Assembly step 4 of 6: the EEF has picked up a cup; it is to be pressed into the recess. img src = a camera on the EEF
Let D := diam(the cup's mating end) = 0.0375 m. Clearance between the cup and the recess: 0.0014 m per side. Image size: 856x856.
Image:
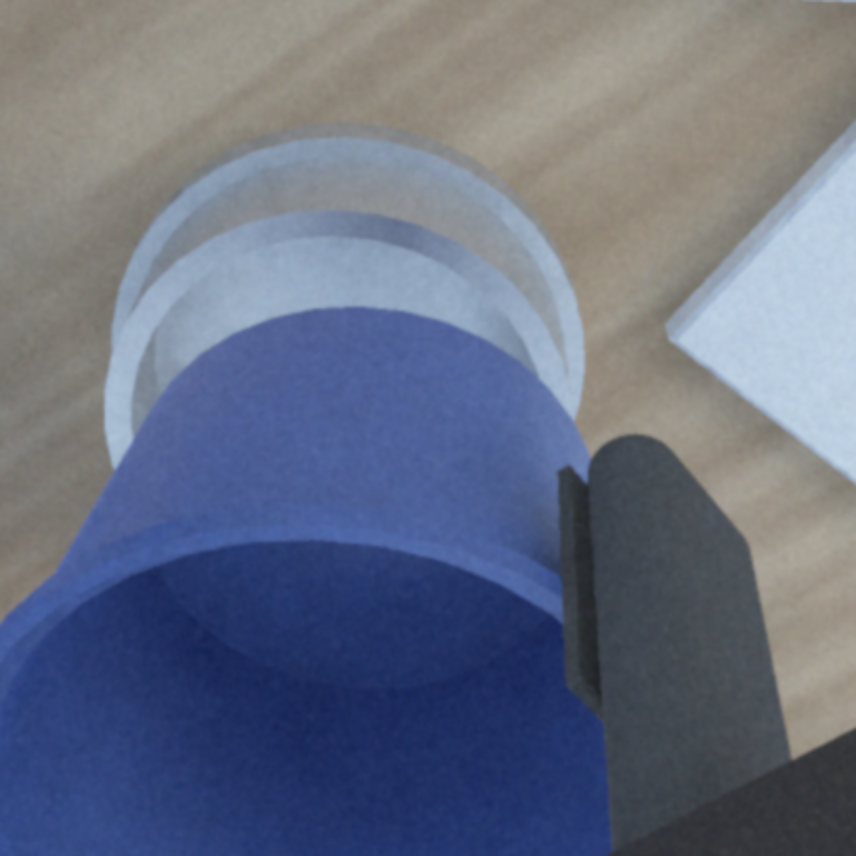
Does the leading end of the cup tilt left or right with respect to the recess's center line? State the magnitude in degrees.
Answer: 1 deg right
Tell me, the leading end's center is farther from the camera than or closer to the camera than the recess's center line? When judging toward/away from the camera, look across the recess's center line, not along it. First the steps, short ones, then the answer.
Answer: Leading end at (364, 513), recess at (340, 431)
Gap along the axis ≈ 28.3 mm
Pushed straight in, it lands at (380, 361)
Its miss has a component of 74.6 px closer to the camera
Scale that way ≈ 9.27 px/mm
Offset = 74.6 / 9.27 = 8.0 mm
Answer: Closer
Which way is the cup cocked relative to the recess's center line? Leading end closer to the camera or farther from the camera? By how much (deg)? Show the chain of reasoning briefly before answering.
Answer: Leading end at (364, 513)
30 mm back along its center line: (330, 779)
If it were straight, that would be at (340, 750)
The difference has a component of 30.6 px farther from the camera
At about 12.1 px/mm, that's 30.6 / 12.1 = 2.5 mm
Its tail end leans asin(2.5 / 30) = 5° that way, so its leading end points closer to the camera
Answer: 5 deg closer
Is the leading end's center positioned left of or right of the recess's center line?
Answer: Right
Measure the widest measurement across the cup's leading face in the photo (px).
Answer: 469
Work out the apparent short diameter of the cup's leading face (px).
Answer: 379
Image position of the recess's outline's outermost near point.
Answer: (363, 239)
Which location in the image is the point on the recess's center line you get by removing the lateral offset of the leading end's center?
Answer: (317, 591)
